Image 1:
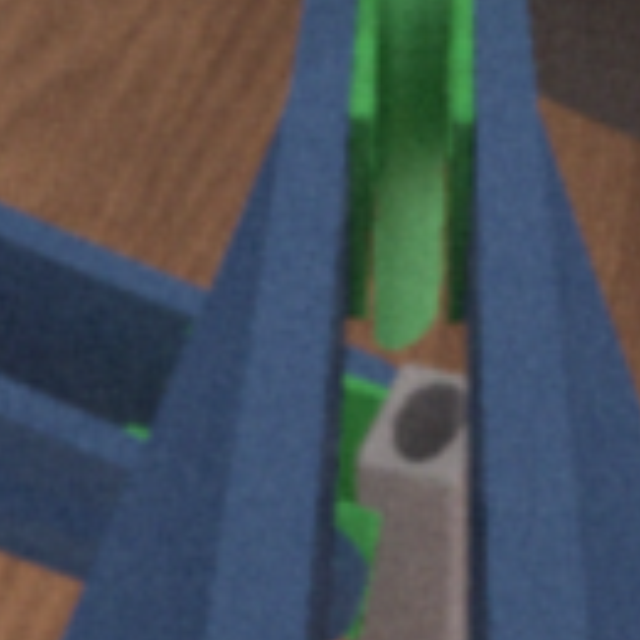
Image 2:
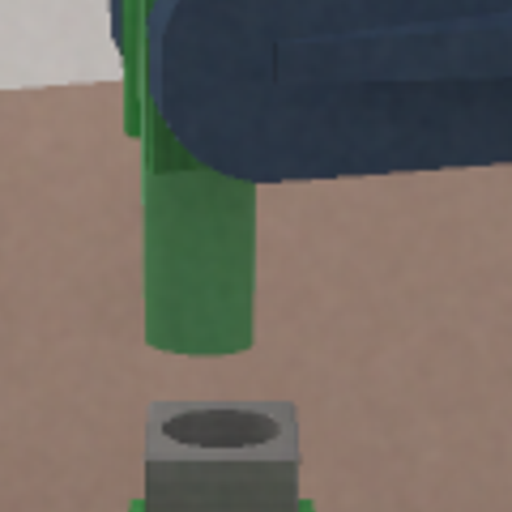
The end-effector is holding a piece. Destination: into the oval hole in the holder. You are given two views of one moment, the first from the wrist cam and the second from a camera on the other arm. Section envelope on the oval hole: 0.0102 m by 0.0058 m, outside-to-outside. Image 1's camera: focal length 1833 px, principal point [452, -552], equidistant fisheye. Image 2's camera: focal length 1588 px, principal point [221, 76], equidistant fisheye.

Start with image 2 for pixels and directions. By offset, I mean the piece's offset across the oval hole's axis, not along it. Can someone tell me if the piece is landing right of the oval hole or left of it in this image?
It's landing left of it.
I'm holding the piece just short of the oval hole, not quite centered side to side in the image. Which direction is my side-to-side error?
Leftward.
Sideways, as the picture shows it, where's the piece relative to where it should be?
Too far left
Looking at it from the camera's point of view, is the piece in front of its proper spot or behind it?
front
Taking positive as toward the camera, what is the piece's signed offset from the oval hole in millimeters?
+2.7 mm
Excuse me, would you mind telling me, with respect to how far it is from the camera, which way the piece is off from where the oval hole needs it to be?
Too near the camera
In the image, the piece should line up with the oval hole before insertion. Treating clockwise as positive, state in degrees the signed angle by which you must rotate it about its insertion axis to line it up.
-4°
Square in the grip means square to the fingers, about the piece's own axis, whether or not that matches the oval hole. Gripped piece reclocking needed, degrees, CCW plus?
+21°
